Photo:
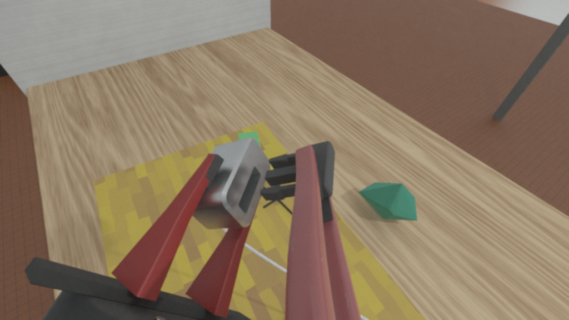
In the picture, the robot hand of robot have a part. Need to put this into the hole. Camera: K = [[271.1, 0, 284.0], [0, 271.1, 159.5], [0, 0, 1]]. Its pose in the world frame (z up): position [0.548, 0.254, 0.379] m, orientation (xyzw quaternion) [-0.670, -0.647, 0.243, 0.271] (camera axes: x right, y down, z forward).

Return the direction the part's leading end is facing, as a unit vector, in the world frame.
[-0.18, -0.87, -0.46]

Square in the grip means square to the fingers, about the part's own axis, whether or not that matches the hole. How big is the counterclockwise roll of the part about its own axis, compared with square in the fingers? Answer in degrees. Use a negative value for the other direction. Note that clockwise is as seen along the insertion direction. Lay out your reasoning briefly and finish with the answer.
Across its leading end, its midline runs from x=263, y=197 to x=272, y=162
Square in the fingers, that would run from x=261, y=195 to x=273, y=163
So it's rolled about 7° counterclockwise
Answer: 7

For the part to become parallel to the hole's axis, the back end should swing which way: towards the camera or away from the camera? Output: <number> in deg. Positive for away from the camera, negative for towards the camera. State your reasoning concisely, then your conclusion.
If it were straight, the part would be seen about 59° from end-on
It's seen about 61° from end-on
Its back end leans 61 - 59 = 2° away from the camera, so its leading end points towards the camera
Answer: -2

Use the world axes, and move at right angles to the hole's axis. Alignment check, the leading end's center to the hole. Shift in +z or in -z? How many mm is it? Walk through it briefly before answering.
Move down in the image ≈ 4.4 mm, along [0.78, 0.13, -0.61]
Move away from the camera ≈ -2.9 mm, along [-0.58, 0.50, -0.64]
z: 4.4 × -0.61 + -2.9 × -0.64 = -0.8 mm
Answer: -z, 0.8 mm

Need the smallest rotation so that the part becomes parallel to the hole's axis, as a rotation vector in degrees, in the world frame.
[0, 1, -2]

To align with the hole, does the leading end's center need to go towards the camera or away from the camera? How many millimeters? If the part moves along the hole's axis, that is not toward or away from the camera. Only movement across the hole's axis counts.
Towards, 2.9 mm

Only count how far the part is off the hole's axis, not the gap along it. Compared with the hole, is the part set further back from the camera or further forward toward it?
Further back

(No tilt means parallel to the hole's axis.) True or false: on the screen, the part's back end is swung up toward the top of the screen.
True

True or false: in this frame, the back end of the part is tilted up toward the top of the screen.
True

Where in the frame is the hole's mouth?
x=250, y=188

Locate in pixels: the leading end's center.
x=267, y=178

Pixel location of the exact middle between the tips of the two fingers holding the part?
x=311, y=164

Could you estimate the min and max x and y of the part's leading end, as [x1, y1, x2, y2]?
[259, 158, 275, 201]

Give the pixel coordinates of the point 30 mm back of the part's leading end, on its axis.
x=314, y=169

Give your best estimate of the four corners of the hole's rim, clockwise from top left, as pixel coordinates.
x=254, y=165, x=261, y=174, x=246, y=214, x=237, y=205

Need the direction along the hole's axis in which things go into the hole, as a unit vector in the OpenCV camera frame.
[-0.88, 0.16, 0.45]

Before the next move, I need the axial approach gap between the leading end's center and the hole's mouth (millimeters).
11.4 mm

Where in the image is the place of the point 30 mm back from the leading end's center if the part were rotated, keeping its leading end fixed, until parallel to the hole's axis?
x=314, y=171
